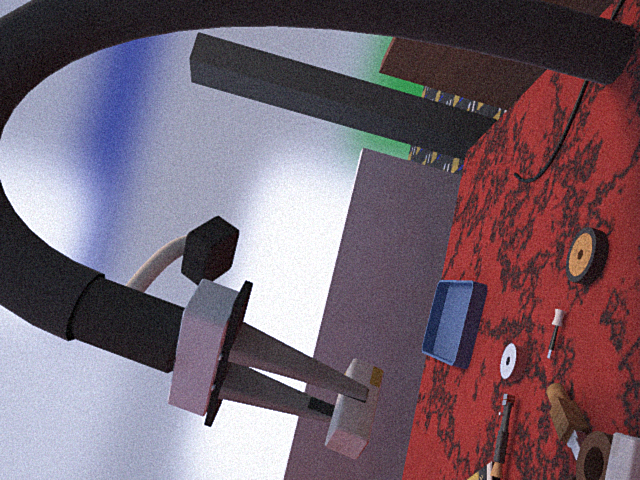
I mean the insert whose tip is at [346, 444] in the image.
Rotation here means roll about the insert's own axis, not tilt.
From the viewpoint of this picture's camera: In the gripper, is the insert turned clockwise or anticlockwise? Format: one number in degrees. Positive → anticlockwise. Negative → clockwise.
-5

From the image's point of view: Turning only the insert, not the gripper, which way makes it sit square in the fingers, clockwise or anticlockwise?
Anticlockwise

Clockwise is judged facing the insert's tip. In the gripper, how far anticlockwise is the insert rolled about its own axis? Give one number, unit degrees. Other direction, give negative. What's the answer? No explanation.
-5

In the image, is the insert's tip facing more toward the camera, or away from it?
Toward

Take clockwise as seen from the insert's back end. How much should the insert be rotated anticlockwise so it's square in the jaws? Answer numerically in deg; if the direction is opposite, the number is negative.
-5
